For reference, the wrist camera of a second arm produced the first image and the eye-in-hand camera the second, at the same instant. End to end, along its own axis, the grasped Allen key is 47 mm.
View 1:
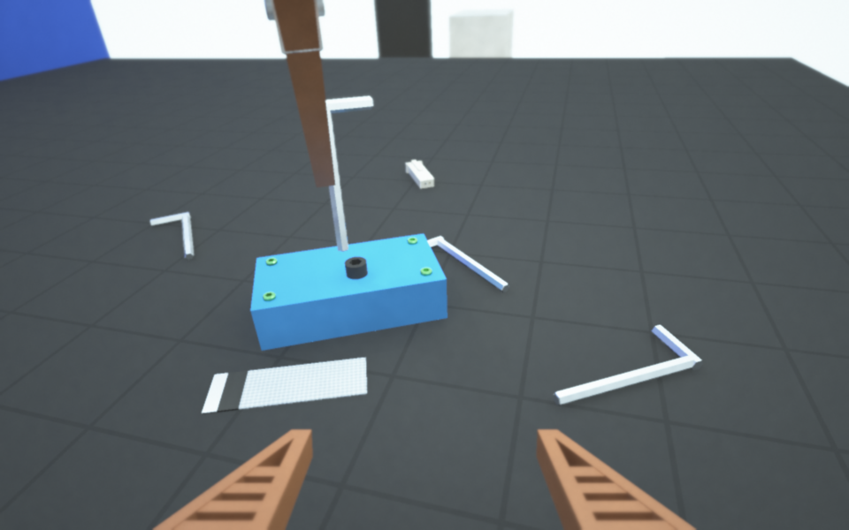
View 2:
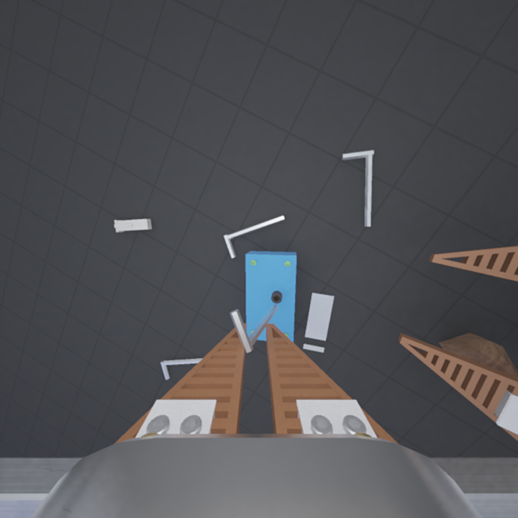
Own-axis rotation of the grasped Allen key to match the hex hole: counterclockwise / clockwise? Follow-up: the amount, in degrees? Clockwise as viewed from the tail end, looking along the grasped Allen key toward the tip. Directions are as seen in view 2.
Hard to tell from this view: probably between 46° clockwise and 6° clockwise. I'd look again from closer, or from another side.
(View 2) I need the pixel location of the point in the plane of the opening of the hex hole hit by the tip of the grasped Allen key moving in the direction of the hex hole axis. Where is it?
[276, 303]
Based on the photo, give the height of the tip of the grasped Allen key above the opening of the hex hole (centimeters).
0.52 cm
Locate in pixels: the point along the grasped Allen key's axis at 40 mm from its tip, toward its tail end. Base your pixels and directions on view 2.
[251, 340]
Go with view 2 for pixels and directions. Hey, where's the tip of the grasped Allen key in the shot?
[276, 306]
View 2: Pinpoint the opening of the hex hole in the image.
[276, 298]
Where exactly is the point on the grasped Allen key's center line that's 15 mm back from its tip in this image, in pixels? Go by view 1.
[337, 205]
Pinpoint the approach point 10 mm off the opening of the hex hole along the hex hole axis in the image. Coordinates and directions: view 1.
[351, 235]
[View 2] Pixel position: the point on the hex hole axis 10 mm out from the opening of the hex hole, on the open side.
[275, 304]
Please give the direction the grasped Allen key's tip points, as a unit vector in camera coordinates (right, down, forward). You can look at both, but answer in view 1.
[0.07, 0.94, 0.34]
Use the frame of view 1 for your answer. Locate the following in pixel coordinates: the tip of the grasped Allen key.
[343, 250]
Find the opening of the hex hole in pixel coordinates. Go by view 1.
[355, 262]
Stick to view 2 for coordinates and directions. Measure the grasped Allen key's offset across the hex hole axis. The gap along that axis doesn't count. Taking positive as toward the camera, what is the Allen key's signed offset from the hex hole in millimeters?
-3.4 mm
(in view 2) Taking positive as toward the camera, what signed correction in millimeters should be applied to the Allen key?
+3.4 mm
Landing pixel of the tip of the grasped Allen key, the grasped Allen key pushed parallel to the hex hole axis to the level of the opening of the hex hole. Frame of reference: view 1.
[345, 263]
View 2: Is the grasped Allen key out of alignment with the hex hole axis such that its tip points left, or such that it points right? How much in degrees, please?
right, 11°
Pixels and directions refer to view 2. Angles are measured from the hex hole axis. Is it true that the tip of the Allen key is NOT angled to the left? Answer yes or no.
yes
